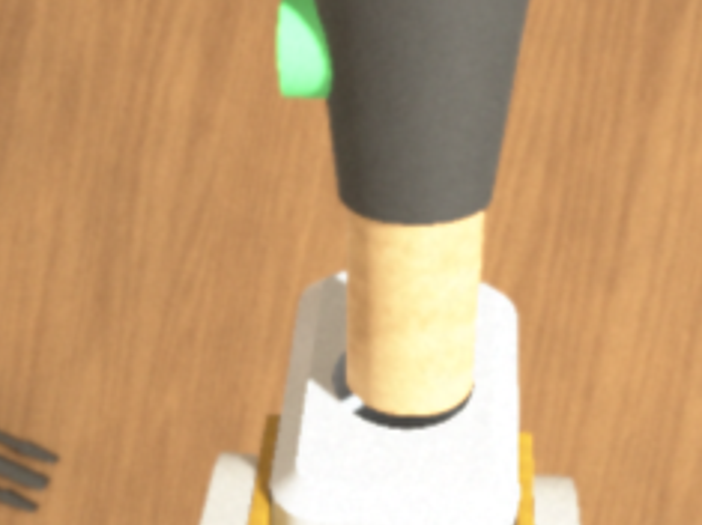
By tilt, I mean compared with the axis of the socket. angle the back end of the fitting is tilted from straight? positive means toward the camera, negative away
-11°
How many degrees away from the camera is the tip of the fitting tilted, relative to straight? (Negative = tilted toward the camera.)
-11°
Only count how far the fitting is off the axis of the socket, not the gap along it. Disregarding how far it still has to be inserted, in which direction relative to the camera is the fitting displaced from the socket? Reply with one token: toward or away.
toward
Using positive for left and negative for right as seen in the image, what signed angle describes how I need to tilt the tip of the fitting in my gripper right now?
2°
